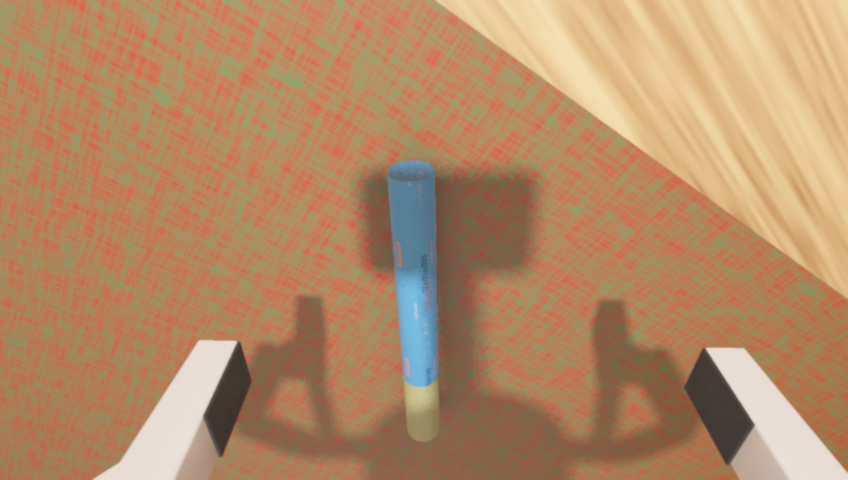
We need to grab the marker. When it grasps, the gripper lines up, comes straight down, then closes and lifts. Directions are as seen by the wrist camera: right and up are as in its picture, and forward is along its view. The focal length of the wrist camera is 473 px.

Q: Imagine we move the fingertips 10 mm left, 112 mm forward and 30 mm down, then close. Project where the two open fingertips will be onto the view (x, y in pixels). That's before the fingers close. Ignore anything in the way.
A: (316, 364) and (533, 367)

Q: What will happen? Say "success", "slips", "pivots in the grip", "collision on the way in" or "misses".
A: success

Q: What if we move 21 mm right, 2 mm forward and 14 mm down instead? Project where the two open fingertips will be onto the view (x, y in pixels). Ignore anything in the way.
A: (340, 418) and (777, 425)

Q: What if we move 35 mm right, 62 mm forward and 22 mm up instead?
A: (411, 255) and (693, 258)

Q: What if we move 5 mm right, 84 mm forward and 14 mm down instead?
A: (337, 343) and (586, 347)
